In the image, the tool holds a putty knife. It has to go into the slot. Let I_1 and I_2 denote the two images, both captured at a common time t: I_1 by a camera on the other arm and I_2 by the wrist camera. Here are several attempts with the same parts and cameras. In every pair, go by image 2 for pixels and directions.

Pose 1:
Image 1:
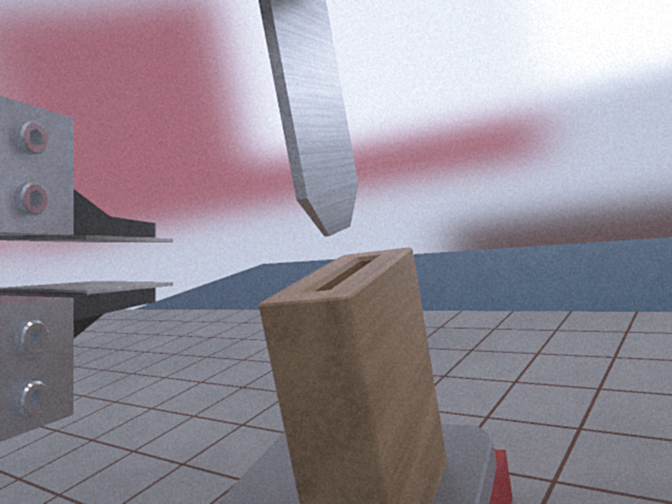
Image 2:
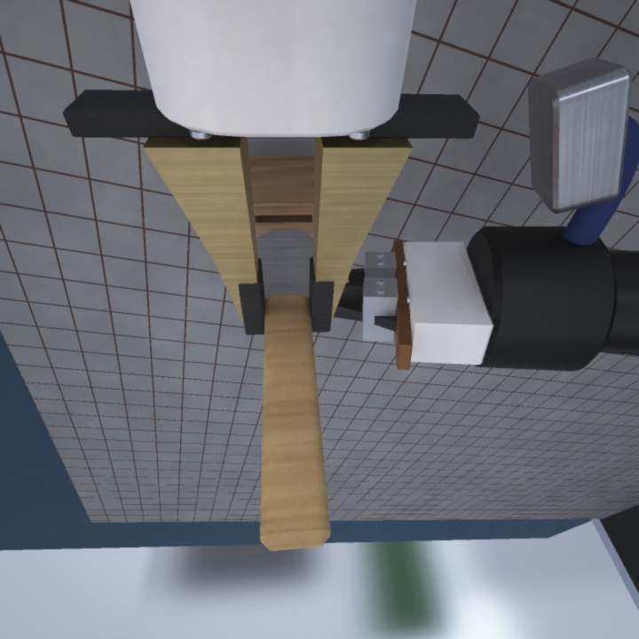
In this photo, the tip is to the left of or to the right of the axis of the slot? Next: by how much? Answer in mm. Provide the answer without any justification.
0 mm
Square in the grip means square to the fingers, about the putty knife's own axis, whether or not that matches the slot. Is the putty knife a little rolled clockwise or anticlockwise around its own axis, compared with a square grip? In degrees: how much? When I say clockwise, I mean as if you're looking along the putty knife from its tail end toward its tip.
0 degrees
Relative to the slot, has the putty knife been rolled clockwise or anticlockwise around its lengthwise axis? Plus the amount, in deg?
0 degrees
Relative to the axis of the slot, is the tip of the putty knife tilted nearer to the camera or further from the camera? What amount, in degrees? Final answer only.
0 degrees
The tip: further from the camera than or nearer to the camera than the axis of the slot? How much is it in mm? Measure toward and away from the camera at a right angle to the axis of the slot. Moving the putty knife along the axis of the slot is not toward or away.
0 mm
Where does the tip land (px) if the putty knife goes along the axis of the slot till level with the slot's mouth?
[284, 219]

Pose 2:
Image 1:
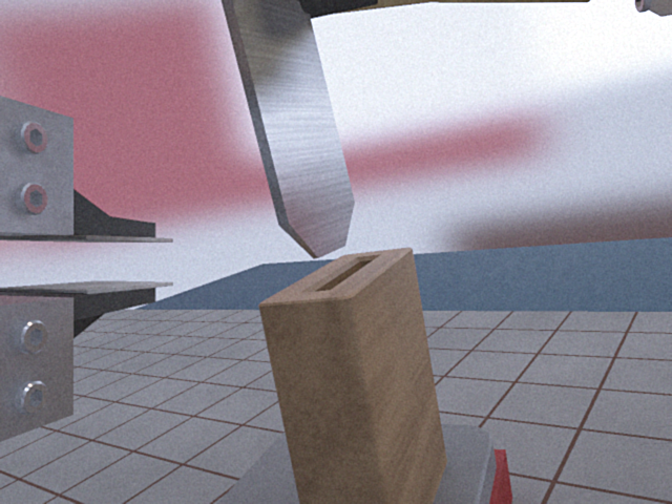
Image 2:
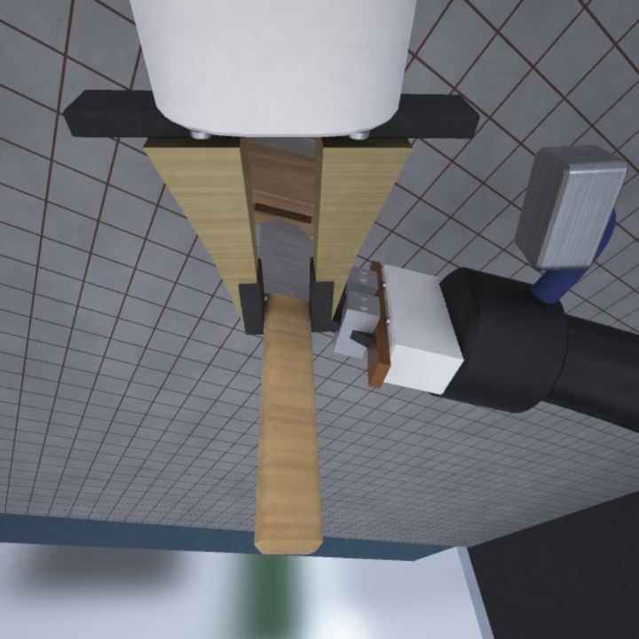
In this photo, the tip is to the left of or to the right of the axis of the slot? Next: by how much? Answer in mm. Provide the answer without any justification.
Right, 1 mm
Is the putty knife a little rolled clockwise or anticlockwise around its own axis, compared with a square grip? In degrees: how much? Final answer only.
Clockwise, 22 degrees
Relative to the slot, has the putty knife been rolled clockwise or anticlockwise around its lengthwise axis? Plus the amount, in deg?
Clockwise, 6 degrees
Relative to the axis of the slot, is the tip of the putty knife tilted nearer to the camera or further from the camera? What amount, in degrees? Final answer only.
Nearer, 4 degrees
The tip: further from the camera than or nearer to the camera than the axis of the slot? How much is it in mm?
Further, 2 mm
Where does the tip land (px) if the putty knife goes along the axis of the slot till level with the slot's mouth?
[287, 218]

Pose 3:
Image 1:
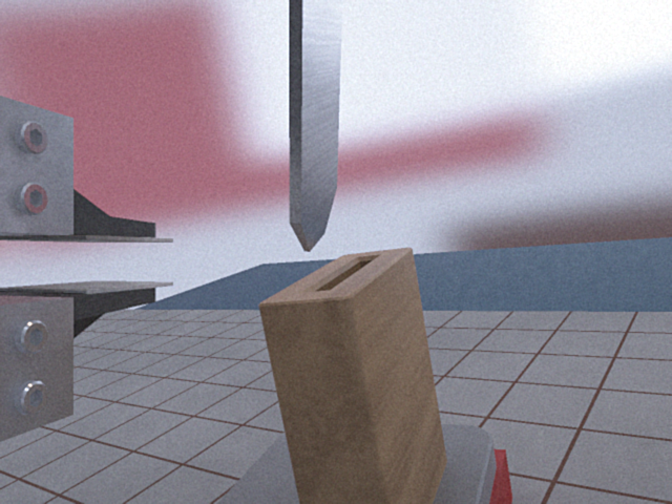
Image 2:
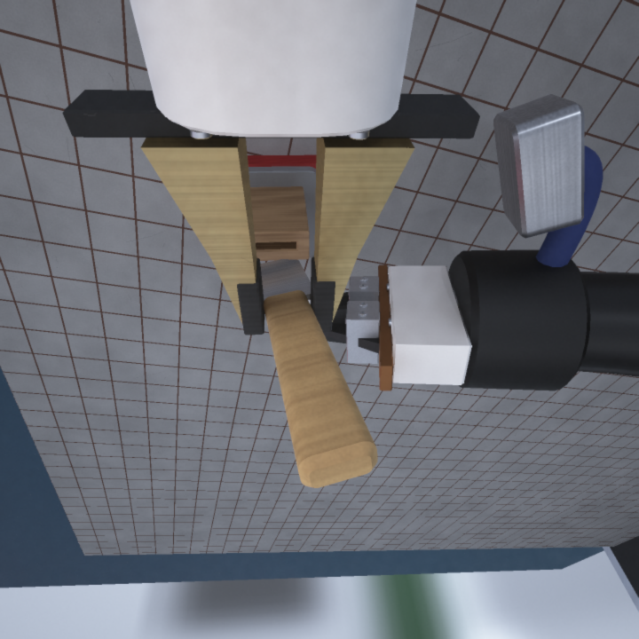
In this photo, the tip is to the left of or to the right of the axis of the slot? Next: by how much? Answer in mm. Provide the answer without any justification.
Right, 1 mm
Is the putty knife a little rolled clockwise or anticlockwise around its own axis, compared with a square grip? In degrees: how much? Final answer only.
Anticlockwise, 9 degrees
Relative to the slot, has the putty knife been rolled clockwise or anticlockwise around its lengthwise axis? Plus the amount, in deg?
Anticlockwise, 7 degrees
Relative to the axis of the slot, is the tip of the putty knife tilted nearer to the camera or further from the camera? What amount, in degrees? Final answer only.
Further, 16 degrees
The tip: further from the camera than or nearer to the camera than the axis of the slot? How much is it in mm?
Further, 5 mm
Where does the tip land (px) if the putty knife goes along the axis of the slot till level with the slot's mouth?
[271, 254]

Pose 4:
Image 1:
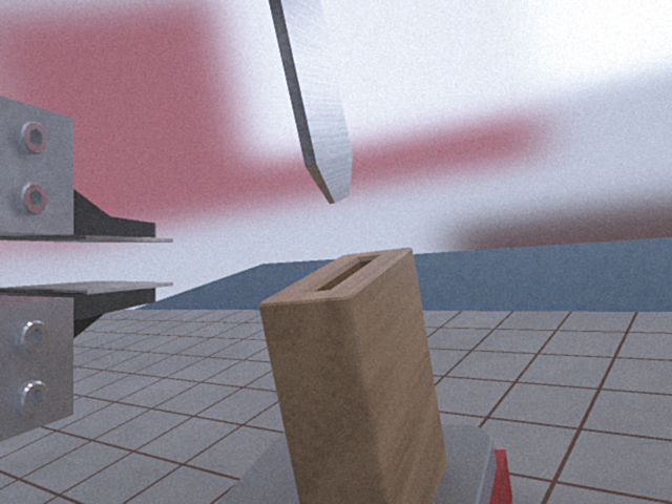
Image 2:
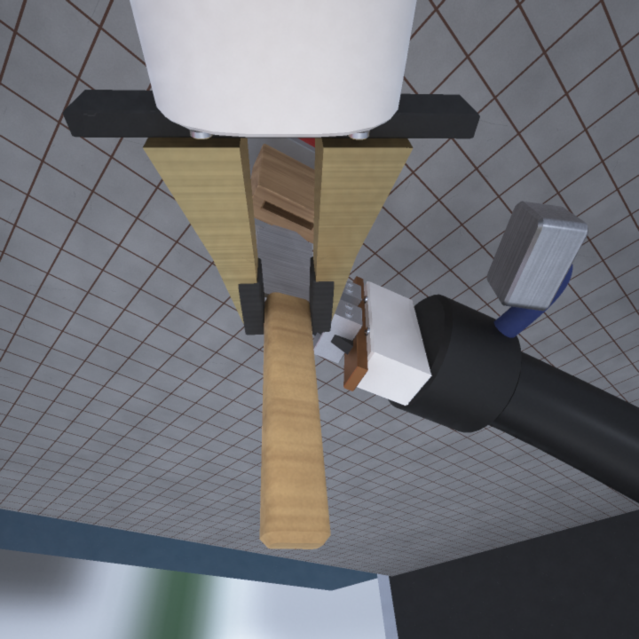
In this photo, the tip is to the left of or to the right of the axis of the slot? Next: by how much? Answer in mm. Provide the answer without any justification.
Left, 2 mm
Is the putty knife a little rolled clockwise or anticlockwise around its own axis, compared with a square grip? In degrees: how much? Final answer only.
Clockwise, 21 degrees
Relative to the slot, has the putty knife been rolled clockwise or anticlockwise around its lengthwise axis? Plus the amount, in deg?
Anticlockwise, 6 degrees
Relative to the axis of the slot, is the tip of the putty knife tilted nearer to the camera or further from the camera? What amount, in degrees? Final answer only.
Nearer, 2 degrees
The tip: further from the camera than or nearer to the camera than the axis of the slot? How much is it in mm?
Nearer, 2 mm
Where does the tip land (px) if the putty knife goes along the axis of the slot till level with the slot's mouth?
[285, 214]

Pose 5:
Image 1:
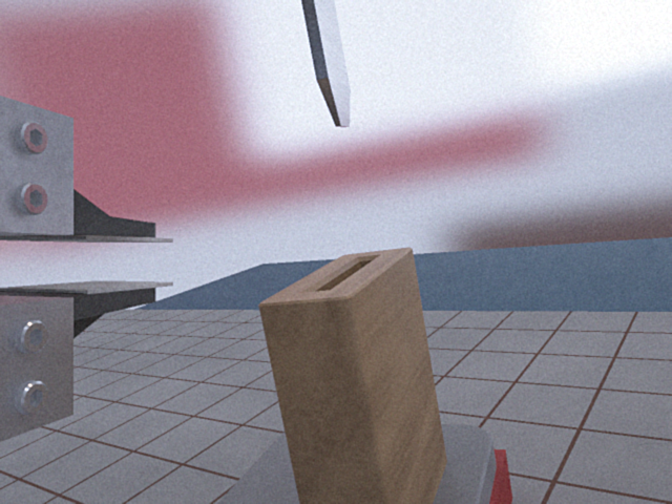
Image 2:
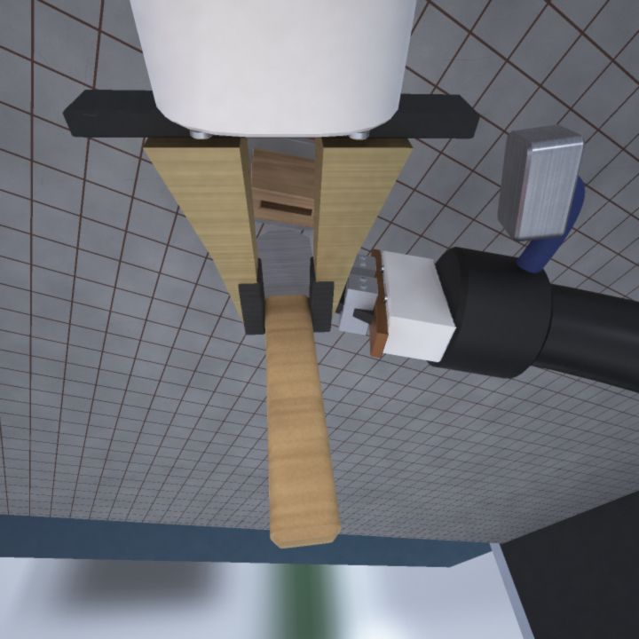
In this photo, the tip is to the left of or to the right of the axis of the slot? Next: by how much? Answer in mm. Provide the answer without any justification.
Left, 3 mm
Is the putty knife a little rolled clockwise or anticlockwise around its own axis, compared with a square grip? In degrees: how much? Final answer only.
0 degrees
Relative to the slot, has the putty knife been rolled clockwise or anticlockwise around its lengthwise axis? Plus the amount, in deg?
Anticlockwise, 12 degrees
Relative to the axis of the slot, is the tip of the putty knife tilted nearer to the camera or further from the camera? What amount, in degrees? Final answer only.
0 degrees
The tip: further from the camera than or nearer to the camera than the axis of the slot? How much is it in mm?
Nearer, 4 mm
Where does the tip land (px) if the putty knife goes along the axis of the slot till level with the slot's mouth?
[280, 202]
